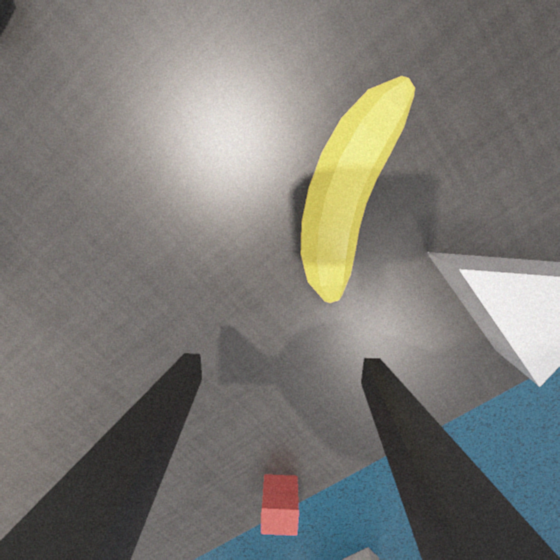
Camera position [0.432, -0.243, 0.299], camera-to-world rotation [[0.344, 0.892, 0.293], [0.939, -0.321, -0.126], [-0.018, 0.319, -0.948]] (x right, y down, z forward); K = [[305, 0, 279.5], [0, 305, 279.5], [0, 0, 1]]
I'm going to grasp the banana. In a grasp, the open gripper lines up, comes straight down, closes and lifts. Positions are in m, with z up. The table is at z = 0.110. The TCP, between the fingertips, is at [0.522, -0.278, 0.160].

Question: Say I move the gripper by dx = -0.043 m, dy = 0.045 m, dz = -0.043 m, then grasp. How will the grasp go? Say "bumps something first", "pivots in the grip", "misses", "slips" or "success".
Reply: success

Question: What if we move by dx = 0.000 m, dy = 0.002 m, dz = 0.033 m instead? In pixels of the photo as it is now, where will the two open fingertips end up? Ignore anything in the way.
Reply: [185, 409] and [385, 414]

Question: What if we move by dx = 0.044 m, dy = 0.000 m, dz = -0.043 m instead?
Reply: [242, 379] and [364, 383]

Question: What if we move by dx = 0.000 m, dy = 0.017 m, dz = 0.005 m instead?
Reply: [229, 362] and [398, 366]

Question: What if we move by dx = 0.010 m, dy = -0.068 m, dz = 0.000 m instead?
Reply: [101, 413] and [251, 417]

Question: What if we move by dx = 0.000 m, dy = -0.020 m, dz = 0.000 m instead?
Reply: [167, 376] and [325, 380]
